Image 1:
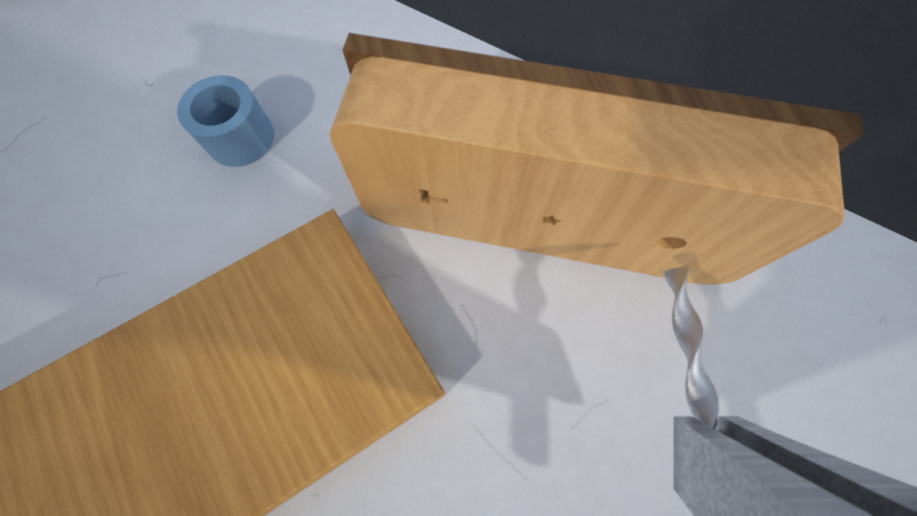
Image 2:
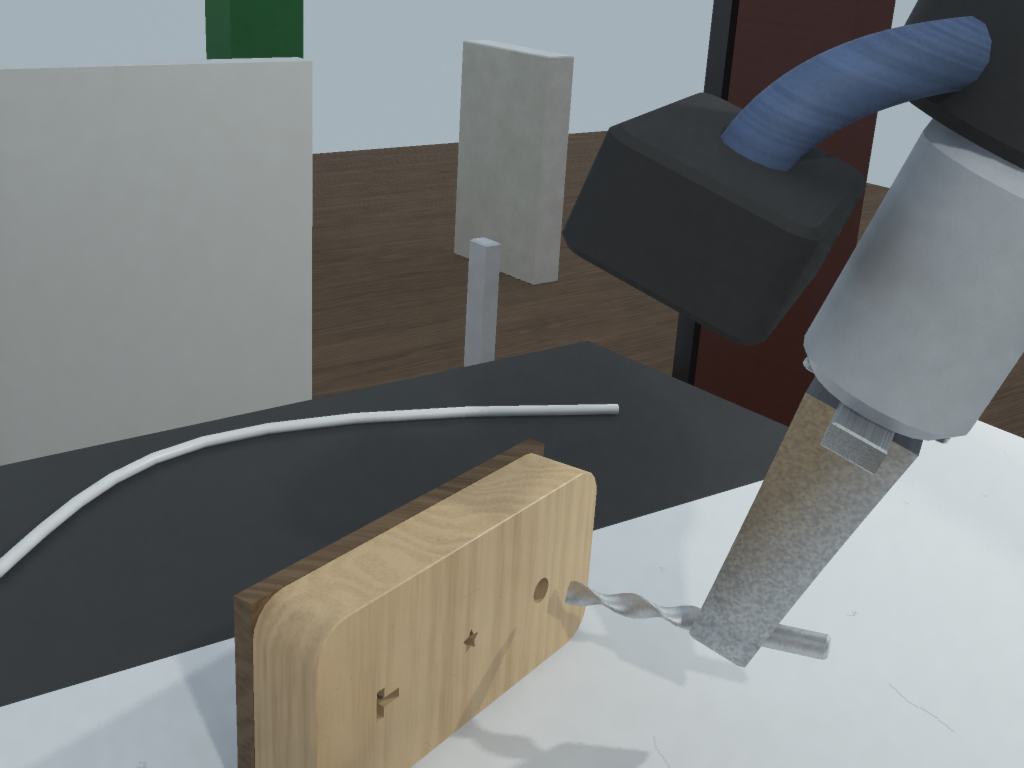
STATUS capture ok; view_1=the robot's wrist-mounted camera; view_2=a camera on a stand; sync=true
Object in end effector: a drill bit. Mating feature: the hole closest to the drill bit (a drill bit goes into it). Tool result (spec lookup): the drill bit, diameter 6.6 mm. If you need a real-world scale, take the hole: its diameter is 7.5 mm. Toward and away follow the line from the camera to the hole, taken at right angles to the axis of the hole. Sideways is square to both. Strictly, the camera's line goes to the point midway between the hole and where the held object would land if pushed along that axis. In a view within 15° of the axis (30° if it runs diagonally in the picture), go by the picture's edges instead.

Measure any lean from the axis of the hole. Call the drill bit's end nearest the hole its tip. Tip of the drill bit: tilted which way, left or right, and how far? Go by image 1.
12° to the left
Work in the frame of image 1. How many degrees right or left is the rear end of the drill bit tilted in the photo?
12° right.
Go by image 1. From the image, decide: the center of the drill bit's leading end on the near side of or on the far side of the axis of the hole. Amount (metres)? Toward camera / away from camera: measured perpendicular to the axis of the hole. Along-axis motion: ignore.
near side, 0.0022 m
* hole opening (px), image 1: x=671, y=243
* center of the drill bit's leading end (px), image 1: x=675, y=269
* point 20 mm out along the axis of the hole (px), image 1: x=667, y=314
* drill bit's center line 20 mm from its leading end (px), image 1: x=691, y=346
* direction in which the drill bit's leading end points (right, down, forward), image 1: [0.00, -0.92, 0.39]
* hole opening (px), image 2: x=541, y=590
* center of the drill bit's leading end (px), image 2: x=568, y=591
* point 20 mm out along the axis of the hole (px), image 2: x=602, y=615
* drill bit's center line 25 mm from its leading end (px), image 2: x=656, y=610
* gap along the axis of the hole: 0.0086 m
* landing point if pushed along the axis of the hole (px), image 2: x=542, y=581
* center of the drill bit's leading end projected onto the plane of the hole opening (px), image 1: x=677, y=239
